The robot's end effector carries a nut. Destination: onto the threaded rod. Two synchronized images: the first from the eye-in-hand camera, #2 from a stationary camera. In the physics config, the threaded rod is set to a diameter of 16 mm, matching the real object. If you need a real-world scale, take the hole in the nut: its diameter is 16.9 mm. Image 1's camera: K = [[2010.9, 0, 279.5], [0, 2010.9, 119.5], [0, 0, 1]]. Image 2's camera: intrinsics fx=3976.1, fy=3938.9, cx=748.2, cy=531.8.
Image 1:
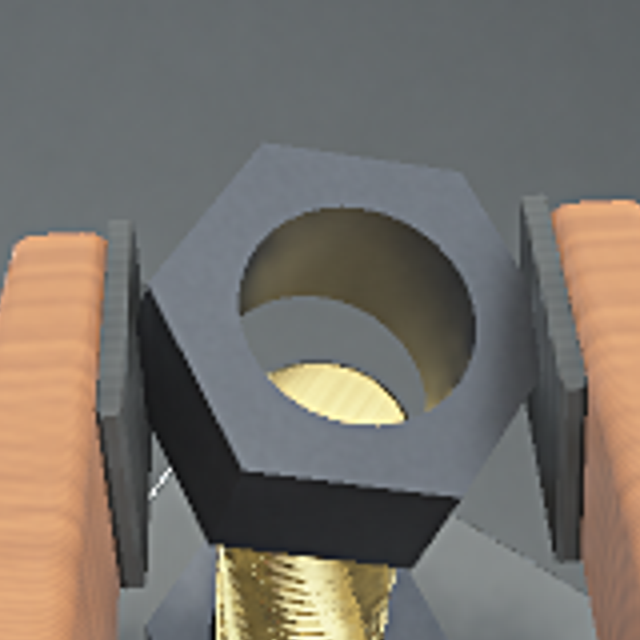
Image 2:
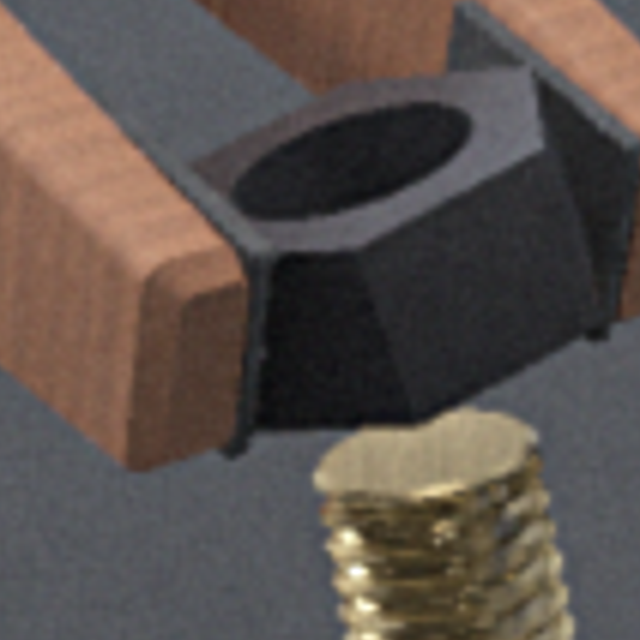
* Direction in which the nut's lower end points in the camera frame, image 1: [-0.20, 0.54, 0.82]
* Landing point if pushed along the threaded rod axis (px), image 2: [435, 449]
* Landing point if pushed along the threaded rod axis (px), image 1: [311, 442]
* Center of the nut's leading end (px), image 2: [414, 336]
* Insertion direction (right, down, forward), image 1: [-0.03, 0.54, 0.84]
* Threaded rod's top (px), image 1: [319, 447]
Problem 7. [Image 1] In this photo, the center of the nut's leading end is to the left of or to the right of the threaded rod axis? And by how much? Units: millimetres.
0.6 mm left
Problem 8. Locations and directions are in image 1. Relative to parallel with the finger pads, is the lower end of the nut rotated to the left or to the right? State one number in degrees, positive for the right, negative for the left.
-14
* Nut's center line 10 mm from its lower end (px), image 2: [368, 208]
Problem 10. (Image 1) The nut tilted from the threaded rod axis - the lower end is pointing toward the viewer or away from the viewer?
Toward
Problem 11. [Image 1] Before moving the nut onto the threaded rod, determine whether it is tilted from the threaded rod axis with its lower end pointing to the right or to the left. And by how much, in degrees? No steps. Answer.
9° left
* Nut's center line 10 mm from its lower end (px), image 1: [346, 335]
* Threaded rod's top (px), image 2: [425, 451]
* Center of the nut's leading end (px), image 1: [316, 396]
